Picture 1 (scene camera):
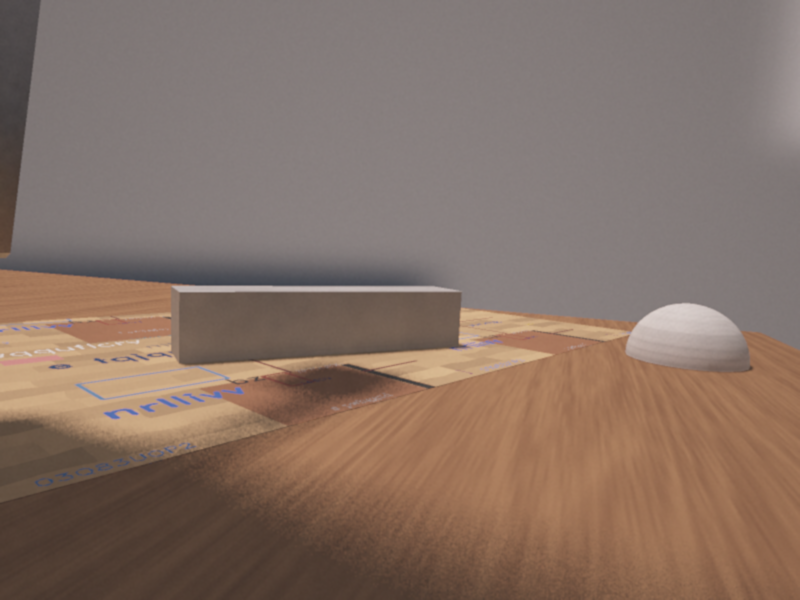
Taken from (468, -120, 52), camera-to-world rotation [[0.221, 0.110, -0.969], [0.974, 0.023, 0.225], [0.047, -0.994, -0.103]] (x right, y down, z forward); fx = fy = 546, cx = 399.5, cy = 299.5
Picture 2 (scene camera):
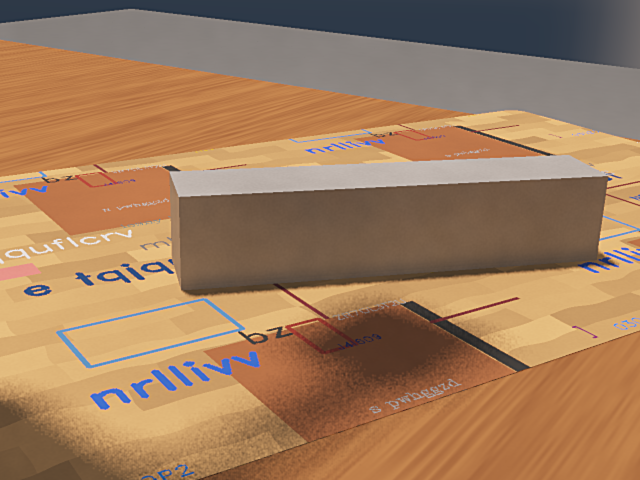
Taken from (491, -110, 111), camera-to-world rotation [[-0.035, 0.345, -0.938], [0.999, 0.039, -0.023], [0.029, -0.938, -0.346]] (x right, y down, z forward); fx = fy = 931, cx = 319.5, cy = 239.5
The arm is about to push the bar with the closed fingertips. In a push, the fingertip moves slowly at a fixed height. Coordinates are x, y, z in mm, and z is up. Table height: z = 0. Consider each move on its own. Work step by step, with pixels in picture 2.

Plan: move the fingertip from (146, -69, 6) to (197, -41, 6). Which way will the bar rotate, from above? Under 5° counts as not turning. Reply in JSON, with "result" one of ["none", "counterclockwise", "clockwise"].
Center of mass: (390, 217)
Path: (450, 190) to (550, 239)
Looking along the push, its line passes 52 mm left of the center of mass.
Pushing on the left turns it clockwise.
Answer: {"result": "clockwise"}

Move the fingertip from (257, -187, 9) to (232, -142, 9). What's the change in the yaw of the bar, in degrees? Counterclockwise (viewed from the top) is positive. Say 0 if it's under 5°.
Center of mass: (390, 217)
Path: (59, 283) to (233, 257)
The line of the push goes through the center of mass.
That leaves almost no lever to turn it.
Answer: 0

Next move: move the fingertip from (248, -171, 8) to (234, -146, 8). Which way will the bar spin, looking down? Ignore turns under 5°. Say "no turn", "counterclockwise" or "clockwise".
Center of mass: (390, 217)
Path: (127, 277) to (220, 262)
The line of the push goes through the center of mass.
That leaves almost no lever to turn it.
Answer: no turn
